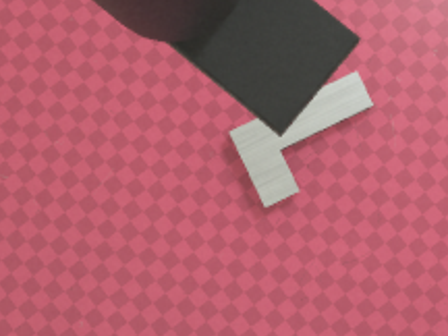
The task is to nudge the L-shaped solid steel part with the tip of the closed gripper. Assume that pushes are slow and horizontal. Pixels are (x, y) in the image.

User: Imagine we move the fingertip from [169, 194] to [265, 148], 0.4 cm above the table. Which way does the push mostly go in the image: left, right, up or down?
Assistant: right

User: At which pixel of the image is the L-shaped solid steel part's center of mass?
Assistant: [294, 134]

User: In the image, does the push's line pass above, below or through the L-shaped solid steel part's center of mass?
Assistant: Through it

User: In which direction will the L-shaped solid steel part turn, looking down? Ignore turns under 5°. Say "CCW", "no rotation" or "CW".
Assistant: no rotation
